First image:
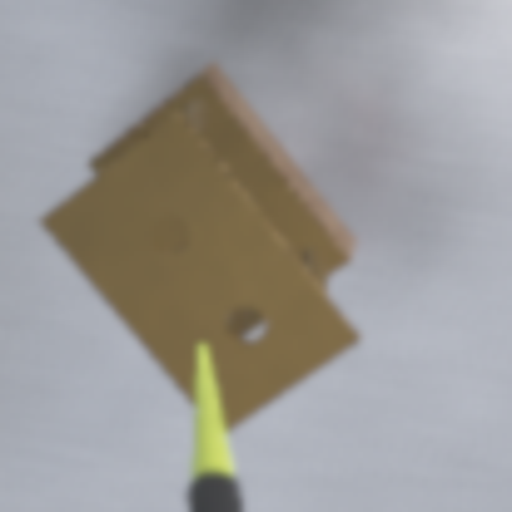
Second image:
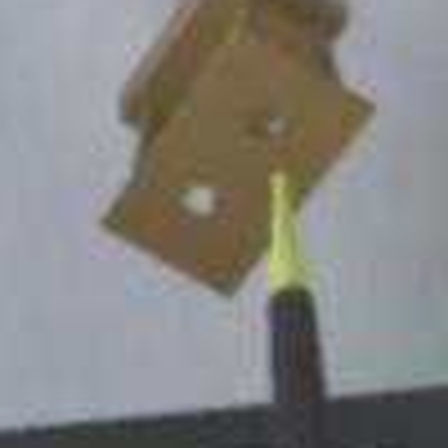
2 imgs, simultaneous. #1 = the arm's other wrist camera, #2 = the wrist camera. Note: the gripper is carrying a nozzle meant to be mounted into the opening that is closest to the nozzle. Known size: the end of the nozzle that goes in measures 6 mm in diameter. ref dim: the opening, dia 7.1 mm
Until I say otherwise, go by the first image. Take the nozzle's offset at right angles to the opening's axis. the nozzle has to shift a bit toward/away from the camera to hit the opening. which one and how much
toward, 2 mm

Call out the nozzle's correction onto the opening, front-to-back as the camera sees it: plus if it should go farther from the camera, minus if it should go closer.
-2 mm

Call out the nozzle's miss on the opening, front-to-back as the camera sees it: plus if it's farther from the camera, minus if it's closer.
+2 mm

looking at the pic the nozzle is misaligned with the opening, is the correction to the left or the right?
to the right

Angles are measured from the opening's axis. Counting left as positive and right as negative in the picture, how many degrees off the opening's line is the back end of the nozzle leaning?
-6°

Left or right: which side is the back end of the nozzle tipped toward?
Right
